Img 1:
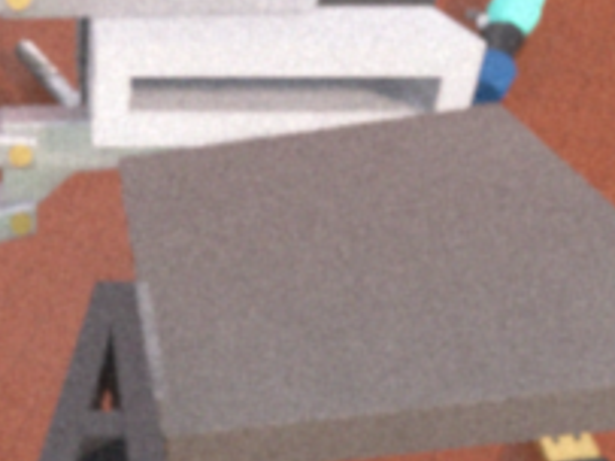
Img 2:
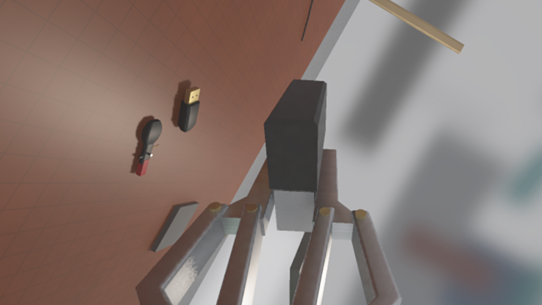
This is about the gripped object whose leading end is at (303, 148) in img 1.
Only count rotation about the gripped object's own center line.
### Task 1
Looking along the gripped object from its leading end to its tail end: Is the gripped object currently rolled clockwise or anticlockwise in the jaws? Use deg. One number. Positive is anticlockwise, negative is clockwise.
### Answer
-9.0
